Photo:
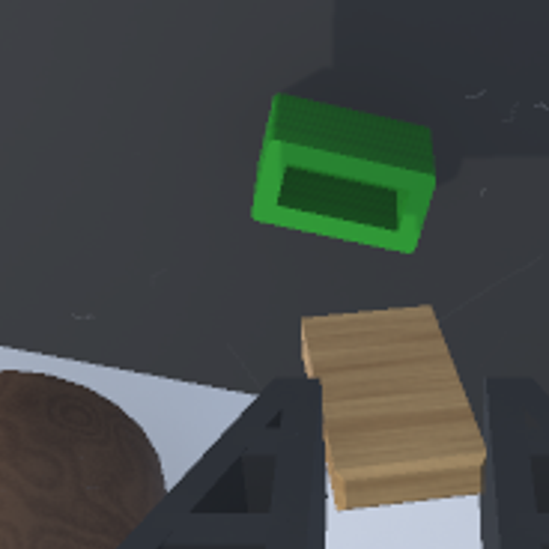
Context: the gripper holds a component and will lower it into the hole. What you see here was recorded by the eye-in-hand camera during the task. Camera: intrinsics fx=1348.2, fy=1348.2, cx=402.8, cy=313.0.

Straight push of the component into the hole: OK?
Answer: Not yet. Swing the component's tail end 8 deg left, pivoting on its tip. Roll it 15 deg clockwise, as seen from its tail end. Shift the component 2.6 mm left and 5.5 mm to the near side. Then push it straight in.
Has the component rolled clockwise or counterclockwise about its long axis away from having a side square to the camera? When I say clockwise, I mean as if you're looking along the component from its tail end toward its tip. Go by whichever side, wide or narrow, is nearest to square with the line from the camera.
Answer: Clockwise
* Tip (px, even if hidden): x=365, y=327
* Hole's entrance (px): x=343, y=198
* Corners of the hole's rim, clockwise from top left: x=286, y=163, x=410, y=190, x=398, y=232, x=276, y=205
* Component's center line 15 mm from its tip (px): x=387, y=400
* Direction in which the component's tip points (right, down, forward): [-0.18, -0.51, 0.84]
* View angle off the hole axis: 28 deg
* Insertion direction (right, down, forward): [-0.03, -0.54, 0.84]
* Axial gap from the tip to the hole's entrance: 21.3 mm
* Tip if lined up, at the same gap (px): x=342, y=286
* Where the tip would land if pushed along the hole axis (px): x=364, y=236
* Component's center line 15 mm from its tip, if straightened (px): x=366, y=404
